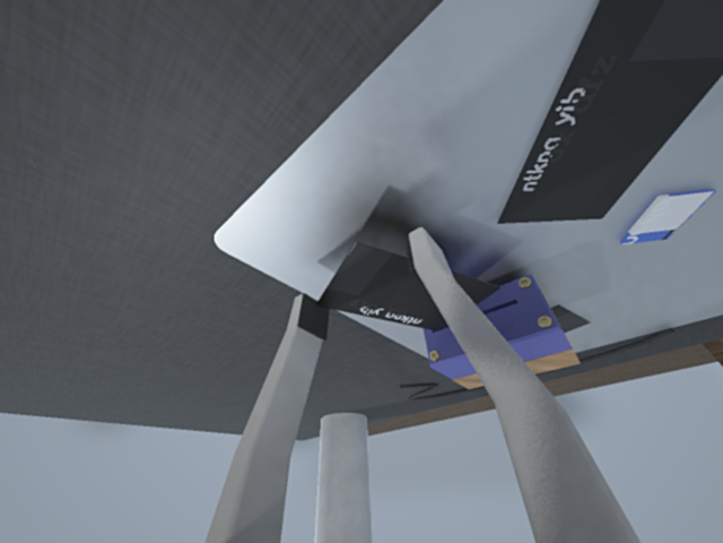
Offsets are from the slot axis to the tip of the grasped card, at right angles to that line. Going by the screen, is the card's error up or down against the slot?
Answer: The error is down on the screen.
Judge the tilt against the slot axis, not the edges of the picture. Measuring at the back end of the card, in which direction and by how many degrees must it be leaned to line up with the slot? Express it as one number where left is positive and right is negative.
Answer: -25.4°
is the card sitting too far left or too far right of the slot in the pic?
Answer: too far right
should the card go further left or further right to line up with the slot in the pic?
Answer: further left
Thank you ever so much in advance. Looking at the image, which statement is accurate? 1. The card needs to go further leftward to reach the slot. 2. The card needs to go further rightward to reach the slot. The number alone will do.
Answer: 1
